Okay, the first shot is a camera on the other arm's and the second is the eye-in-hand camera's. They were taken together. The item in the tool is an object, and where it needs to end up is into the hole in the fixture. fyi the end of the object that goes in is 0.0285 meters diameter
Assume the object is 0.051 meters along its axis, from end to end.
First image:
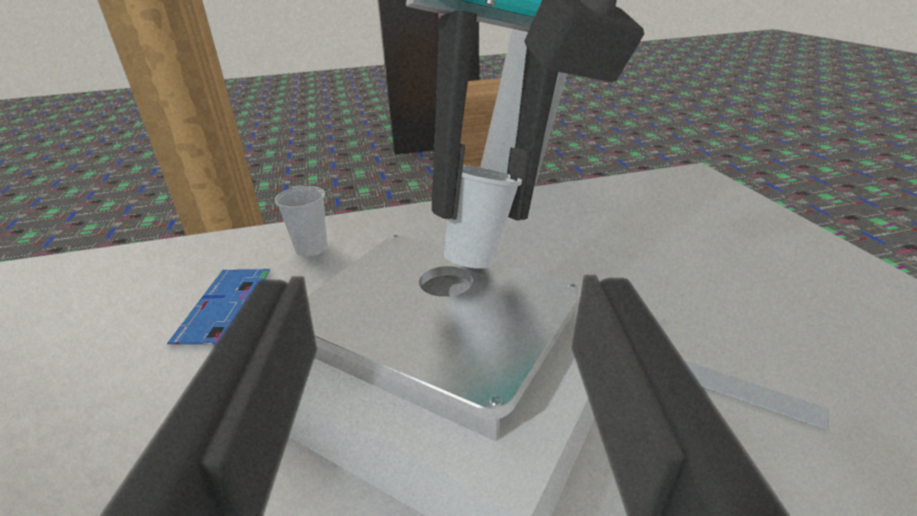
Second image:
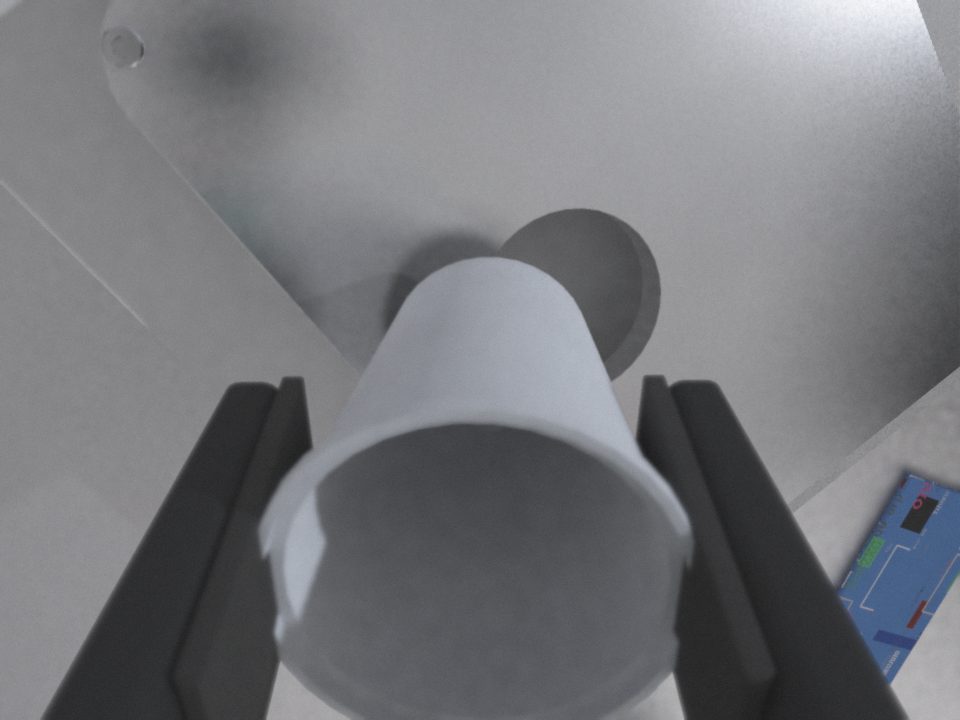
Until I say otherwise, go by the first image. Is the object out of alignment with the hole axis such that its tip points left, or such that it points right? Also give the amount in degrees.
13° left
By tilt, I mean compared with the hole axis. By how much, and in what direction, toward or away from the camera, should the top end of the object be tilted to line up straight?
14° toward the camera
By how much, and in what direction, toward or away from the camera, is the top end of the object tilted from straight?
14° away from the camera
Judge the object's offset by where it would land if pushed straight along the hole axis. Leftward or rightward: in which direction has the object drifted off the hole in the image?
Rightward
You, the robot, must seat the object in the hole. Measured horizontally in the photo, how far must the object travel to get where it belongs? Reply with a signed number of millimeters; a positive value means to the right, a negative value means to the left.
-13 mm
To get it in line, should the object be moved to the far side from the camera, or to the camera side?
To the camera side, 9 mm.
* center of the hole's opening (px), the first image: (445, 280)
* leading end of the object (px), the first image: (468, 259)
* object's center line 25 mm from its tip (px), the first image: (476, 217)
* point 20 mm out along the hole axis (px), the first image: (444, 251)
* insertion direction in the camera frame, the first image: [0.04, 0.84, 0.54]
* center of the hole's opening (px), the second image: (571, 306)
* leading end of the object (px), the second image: (490, 349)
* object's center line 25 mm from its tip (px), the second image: (484, 445)
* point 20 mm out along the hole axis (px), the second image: (624, 346)
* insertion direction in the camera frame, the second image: [-0.27, -0.32, 0.91]
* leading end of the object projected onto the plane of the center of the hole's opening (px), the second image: (475, 332)
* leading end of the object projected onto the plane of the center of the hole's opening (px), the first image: (468, 271)
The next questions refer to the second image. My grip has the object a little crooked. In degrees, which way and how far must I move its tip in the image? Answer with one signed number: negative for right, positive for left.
17°
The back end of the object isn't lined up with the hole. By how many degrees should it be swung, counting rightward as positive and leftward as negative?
+17°
